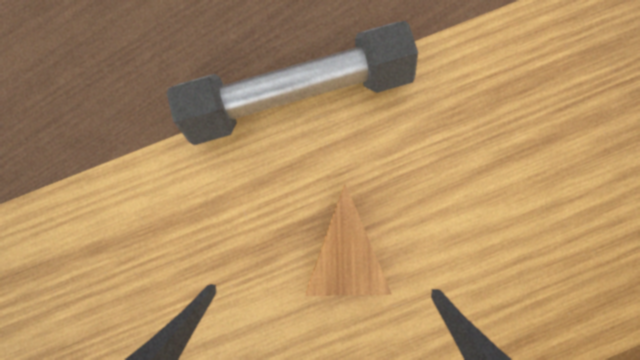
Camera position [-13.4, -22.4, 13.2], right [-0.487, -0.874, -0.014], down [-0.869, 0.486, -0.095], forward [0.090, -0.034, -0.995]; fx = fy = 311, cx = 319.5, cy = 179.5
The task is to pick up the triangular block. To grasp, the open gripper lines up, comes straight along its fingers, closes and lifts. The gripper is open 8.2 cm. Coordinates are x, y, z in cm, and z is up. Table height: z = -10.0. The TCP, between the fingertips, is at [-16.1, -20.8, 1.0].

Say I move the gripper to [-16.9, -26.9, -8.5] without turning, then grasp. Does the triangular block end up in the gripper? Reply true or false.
false

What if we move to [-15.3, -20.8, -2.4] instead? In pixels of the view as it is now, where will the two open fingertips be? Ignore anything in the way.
[232, 256] and [399, 260]

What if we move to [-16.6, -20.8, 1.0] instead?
[222, 301] and [438, 305]

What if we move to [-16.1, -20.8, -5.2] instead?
[253, 261] and [394, 264]

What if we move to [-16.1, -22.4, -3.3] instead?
[272, 252] and [430, 255]
